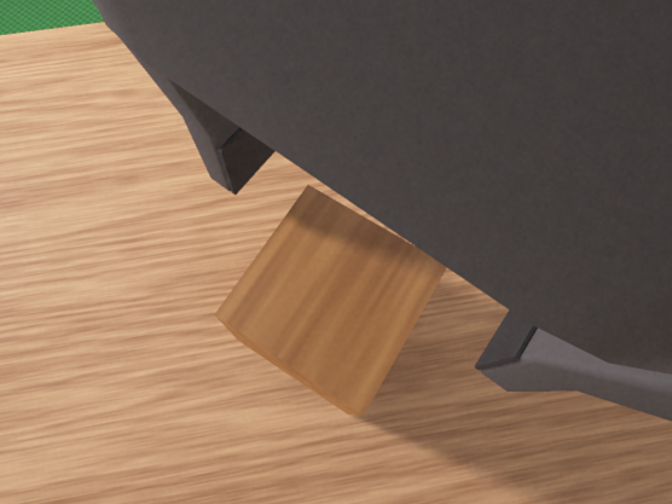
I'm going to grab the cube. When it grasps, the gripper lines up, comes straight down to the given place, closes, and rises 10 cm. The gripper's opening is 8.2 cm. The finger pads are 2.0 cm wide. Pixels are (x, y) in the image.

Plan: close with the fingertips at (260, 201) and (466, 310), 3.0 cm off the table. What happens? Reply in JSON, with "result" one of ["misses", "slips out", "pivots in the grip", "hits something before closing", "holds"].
{"result": "holds"}
